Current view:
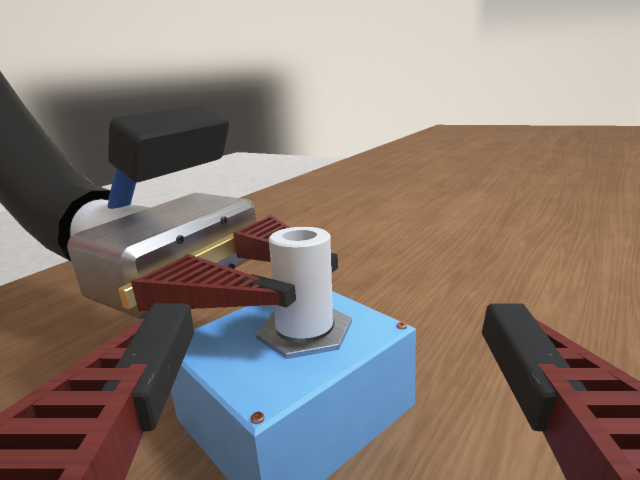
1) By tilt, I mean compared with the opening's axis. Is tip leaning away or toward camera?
toward
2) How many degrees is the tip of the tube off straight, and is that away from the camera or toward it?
2°, toward the camera
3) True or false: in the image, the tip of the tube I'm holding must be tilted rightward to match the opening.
True
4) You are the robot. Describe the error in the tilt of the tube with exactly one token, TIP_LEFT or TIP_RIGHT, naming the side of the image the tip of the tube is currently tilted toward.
TIP_LEFT
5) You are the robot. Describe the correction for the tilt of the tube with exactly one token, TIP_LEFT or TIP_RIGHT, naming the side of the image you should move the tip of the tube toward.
TIP_RIGHT
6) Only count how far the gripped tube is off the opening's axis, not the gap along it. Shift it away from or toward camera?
Away
